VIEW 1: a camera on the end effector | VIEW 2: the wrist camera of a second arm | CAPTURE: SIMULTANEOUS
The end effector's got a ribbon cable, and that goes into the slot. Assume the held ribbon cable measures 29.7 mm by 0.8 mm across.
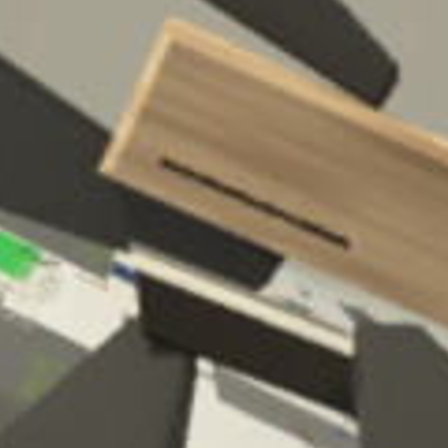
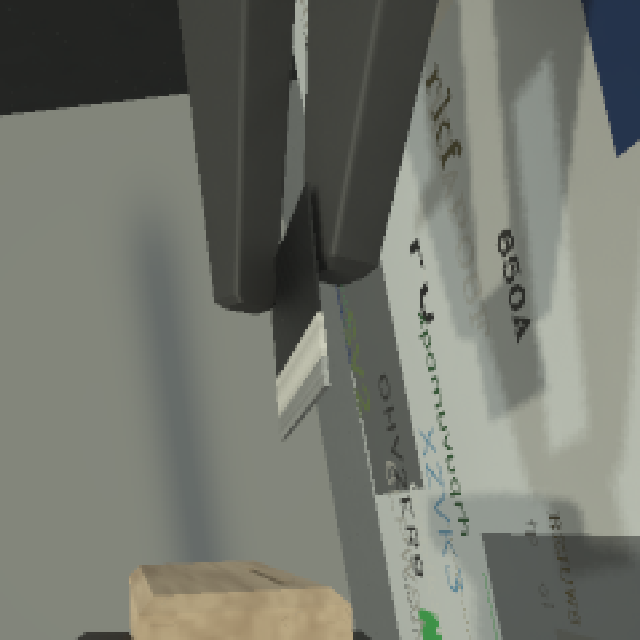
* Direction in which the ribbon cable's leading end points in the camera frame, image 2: [0.06, 0.97, -0.24]
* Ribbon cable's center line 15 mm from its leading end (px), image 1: [256, 333]
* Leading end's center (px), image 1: [238, 288]
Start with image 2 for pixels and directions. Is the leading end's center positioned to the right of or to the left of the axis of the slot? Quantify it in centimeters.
0.62 cm right
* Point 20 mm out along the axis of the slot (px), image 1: [258, 237]
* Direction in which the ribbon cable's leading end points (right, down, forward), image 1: [-0.12, -0.12, 0.99]
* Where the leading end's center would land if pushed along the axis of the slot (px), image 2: [310, 572]
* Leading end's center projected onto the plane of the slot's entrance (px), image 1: [238, 244]
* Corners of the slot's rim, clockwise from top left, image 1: [162, 157], [354, 243], [350, 251], [158, 165]
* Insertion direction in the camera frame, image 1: [0.01, -0.07, 1.00]
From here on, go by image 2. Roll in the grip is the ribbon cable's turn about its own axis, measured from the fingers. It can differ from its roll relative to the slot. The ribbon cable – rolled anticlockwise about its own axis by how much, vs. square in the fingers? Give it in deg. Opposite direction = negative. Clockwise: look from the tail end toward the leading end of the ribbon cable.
-24.2
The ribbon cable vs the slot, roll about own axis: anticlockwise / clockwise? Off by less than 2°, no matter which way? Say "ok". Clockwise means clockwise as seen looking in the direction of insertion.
ok
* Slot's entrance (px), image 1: [256, 204]
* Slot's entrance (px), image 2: [266, 575]
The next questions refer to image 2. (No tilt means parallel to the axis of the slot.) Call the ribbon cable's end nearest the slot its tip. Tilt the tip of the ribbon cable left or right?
Left
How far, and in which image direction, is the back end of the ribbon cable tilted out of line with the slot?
1.9° to the left
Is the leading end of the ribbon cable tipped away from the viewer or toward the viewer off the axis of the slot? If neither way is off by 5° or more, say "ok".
Toward
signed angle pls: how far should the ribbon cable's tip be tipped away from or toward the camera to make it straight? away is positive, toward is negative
+8.2°
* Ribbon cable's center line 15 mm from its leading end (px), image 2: [293, 318]
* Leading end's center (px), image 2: [302, 416]
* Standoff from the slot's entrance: 2.23 cm
